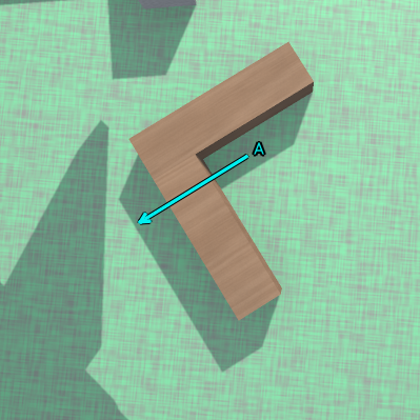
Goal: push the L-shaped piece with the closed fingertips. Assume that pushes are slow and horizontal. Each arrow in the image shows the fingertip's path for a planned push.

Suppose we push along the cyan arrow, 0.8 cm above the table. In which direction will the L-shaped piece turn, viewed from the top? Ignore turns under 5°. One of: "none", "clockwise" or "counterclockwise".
none
